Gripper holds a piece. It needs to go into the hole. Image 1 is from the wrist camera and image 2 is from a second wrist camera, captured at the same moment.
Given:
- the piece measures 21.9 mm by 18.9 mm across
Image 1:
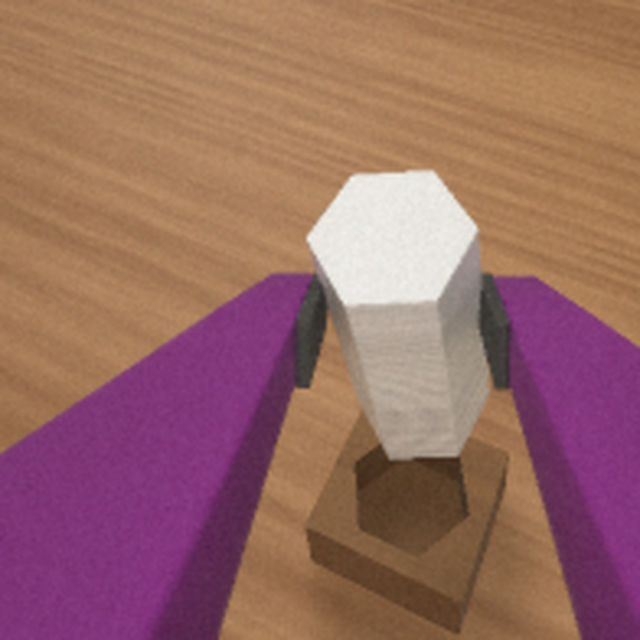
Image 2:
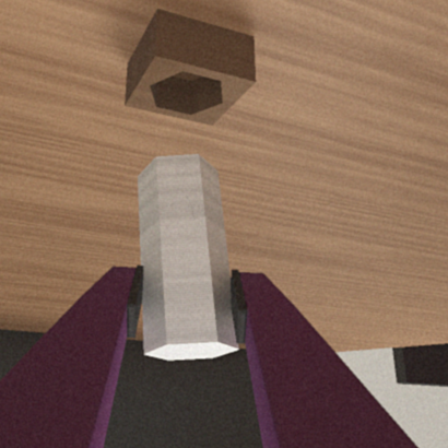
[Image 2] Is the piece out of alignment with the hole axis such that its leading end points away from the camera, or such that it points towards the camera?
Away
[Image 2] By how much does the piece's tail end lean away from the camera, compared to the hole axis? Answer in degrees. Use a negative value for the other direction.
-5.7
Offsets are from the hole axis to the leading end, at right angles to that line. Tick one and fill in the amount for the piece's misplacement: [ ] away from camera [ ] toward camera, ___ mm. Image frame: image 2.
Away from camera, 4.6 mm
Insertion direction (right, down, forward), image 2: [0.04, -0.94, 0.35]
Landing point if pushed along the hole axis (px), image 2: (179, 103)
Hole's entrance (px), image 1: (410, 488)
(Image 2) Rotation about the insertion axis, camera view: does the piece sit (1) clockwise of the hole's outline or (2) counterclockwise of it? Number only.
2
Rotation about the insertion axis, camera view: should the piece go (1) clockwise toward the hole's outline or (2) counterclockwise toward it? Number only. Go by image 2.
1
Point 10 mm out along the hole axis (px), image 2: (186, 126)
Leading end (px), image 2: (177, 173)
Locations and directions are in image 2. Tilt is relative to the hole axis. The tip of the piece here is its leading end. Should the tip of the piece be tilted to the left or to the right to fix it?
The tip should be tilted to the right.
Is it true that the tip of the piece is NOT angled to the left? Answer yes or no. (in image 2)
no
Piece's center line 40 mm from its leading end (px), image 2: (188, 320)
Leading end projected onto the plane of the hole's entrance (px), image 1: (422, 461)
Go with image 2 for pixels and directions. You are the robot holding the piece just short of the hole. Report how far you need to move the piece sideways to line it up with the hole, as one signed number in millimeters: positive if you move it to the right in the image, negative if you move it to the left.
+2.2 mm
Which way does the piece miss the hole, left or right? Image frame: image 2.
left
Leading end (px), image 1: (422, 396)
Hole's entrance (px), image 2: (187, 94)
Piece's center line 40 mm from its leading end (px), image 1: (397, 265)
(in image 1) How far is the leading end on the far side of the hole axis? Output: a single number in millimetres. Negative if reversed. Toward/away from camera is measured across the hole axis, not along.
+4.6
